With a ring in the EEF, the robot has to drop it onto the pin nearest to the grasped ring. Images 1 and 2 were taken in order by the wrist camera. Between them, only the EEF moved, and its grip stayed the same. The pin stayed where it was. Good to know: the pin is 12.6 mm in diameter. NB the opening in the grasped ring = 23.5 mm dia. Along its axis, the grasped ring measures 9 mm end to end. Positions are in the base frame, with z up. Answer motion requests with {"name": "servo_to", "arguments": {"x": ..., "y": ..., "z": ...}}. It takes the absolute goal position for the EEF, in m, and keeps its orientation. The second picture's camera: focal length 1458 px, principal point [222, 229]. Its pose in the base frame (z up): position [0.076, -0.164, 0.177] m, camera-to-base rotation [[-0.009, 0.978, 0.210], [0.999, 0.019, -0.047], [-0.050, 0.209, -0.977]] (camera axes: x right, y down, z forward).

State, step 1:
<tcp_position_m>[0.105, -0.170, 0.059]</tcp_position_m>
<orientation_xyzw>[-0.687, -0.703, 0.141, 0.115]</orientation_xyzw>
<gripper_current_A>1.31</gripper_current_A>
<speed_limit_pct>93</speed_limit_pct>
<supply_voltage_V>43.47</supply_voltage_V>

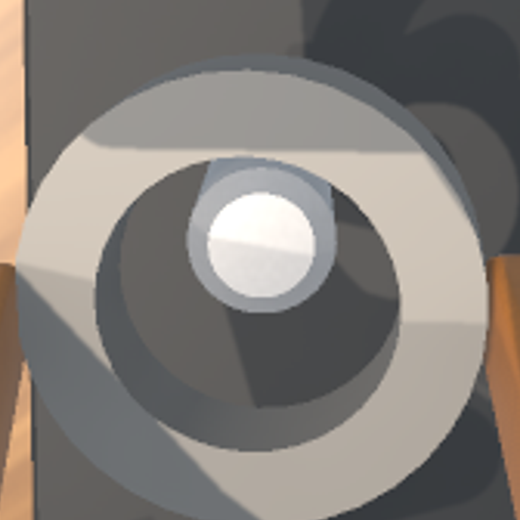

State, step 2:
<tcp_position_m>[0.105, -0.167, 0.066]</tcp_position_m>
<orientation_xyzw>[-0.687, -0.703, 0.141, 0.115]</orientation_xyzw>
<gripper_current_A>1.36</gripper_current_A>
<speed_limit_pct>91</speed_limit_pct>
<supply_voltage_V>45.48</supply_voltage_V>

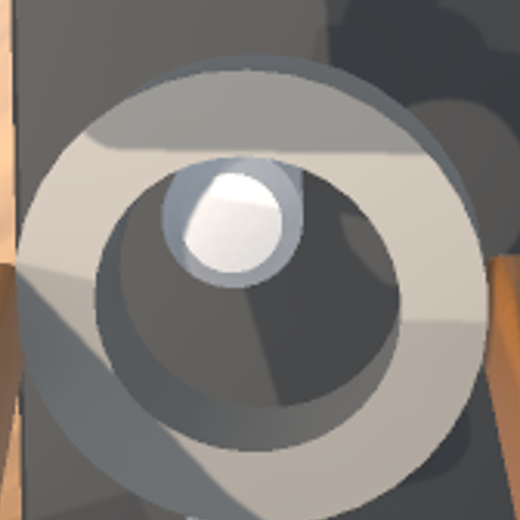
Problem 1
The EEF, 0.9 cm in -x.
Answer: {"name": "servo_to", "arguments": {"x": 0.096, "y": -0.167, "z": 0.066}}
